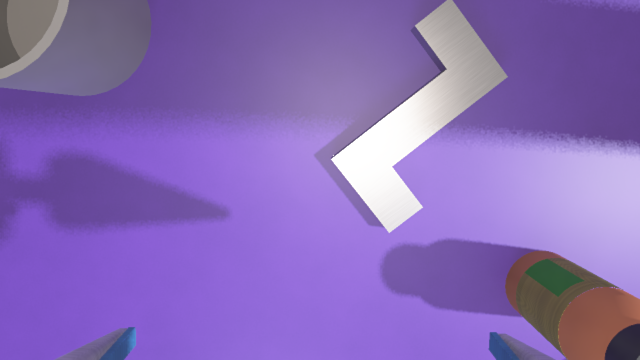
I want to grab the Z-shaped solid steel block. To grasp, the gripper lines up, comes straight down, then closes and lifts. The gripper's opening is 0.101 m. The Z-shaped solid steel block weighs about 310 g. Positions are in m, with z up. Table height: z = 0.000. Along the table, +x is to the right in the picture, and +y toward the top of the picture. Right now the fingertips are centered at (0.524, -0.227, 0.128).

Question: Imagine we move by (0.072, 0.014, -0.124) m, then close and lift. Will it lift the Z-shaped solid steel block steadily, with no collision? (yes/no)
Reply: no

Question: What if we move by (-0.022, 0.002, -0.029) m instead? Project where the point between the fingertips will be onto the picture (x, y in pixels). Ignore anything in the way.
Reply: (250, 297)
